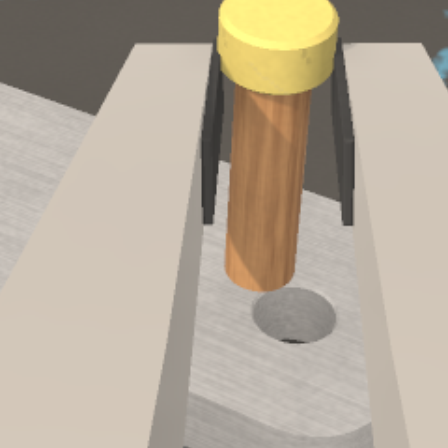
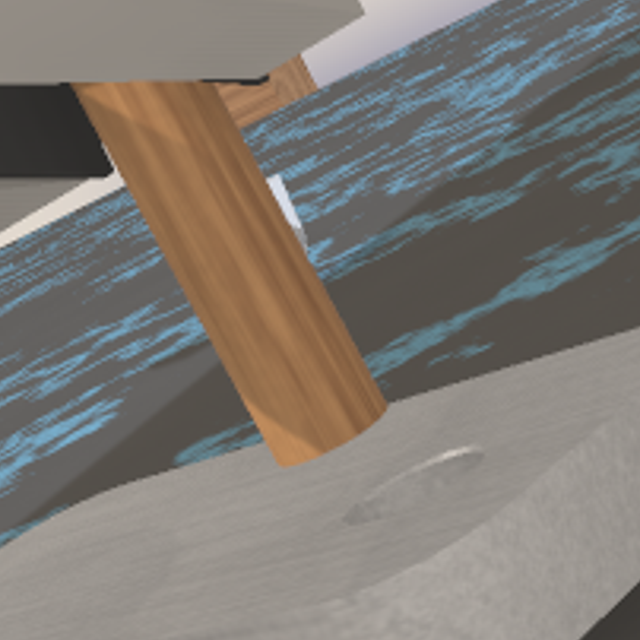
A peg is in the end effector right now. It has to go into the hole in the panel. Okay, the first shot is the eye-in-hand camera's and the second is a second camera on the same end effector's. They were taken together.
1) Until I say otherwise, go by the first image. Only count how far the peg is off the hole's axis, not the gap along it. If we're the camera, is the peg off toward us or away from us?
away from us

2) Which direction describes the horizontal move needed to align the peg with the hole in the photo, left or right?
Right

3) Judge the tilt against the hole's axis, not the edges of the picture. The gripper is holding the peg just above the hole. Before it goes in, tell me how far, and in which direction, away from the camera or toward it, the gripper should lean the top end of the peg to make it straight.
3 degrees, away from the camera
